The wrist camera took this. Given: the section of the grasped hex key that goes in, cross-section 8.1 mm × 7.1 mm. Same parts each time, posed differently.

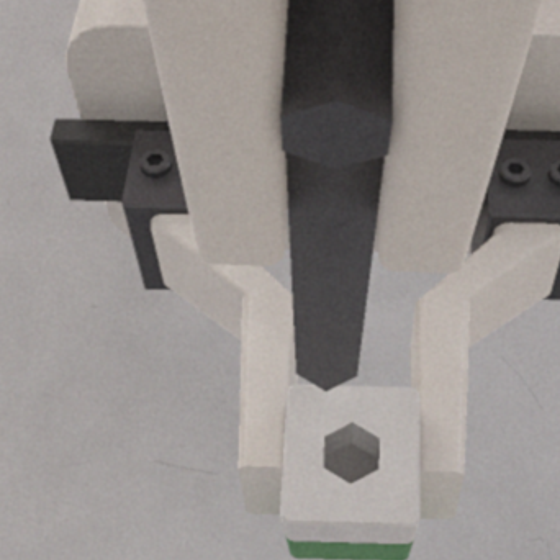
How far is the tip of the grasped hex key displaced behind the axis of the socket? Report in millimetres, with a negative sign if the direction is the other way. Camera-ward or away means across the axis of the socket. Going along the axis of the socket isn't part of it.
4.6
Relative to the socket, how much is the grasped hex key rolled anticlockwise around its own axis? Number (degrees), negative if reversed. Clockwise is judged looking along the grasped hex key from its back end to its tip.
0.0
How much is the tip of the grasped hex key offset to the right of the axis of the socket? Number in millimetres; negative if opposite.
-2.8
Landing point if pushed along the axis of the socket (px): (330, 419)
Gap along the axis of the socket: 21.8 mm

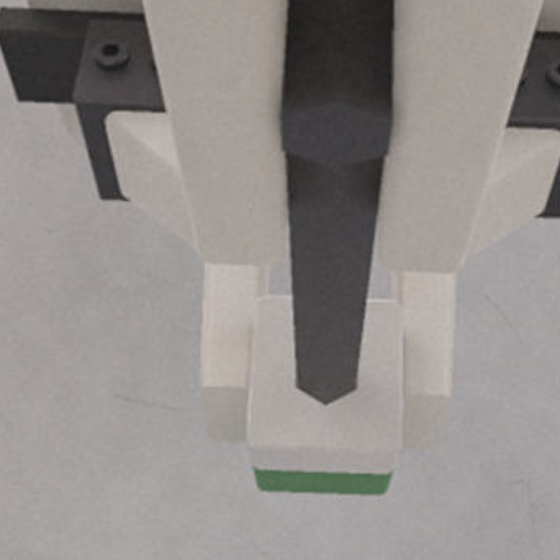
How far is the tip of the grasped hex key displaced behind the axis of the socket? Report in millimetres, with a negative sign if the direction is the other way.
0.0
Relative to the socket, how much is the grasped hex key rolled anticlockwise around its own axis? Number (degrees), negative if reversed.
0.0
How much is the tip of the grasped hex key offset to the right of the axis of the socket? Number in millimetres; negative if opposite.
0.0
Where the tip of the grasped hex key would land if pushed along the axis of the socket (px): (326, 371)
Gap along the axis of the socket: 4.1 mm

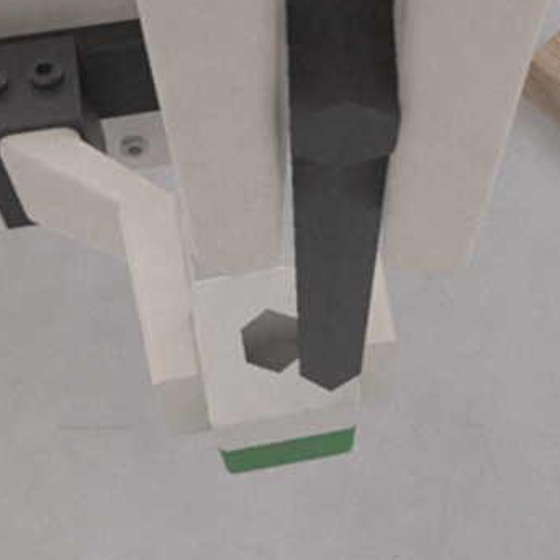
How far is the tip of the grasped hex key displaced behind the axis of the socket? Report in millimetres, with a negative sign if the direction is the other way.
-4.6
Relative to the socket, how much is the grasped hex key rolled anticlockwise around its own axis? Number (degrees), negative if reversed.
-8.9
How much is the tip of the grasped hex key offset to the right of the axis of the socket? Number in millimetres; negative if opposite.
6.6
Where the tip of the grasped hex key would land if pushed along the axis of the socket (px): (328, 374)
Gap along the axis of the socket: 5.3 mm
